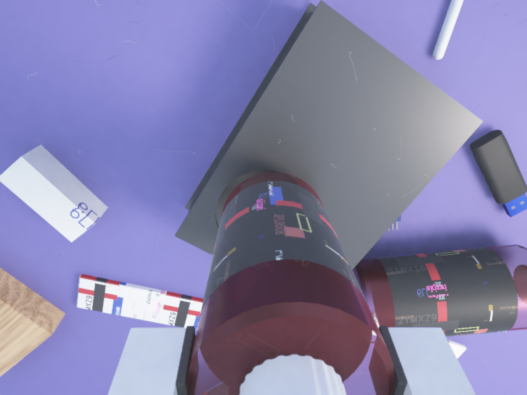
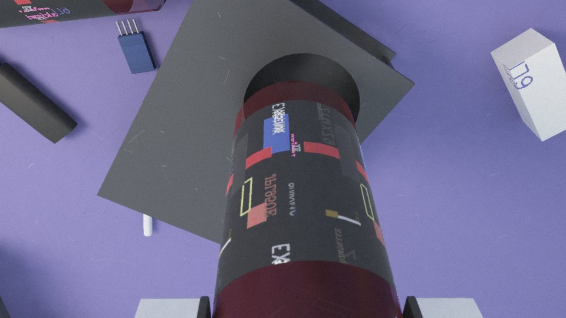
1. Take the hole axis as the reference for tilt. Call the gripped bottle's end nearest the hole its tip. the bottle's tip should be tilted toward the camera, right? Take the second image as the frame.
no

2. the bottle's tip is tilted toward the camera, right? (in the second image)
yes

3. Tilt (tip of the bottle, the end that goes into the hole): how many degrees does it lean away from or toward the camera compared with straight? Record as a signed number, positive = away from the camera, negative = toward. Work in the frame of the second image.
-4.9°

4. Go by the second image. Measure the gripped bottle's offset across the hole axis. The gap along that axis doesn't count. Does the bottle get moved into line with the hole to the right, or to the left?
right

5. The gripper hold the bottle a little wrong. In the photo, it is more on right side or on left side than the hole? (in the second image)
Left side

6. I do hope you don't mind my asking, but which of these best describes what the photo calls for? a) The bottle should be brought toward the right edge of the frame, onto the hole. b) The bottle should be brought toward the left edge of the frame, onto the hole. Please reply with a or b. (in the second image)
a

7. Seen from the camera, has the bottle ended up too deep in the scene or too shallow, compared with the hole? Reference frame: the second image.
Too deep

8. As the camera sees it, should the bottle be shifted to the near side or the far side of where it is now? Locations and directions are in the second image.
the near side

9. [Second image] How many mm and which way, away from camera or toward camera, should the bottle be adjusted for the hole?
3.2 mm toward the camera.
